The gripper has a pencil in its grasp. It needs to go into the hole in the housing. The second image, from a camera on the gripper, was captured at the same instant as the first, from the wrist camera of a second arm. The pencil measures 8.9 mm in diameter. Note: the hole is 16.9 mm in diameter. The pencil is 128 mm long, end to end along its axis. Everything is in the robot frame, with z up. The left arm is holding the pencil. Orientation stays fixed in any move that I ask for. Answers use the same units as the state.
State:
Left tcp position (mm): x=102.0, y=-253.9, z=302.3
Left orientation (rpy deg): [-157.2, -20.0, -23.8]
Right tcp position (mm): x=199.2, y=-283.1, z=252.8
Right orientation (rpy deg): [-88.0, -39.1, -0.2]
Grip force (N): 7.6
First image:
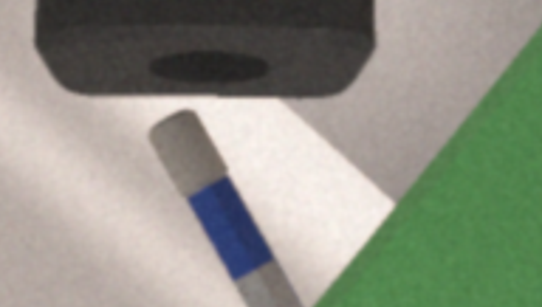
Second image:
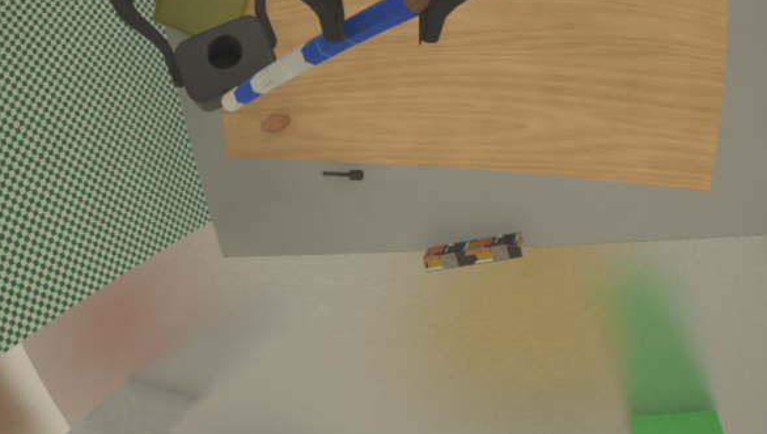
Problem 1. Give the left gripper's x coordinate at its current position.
102.0 mm
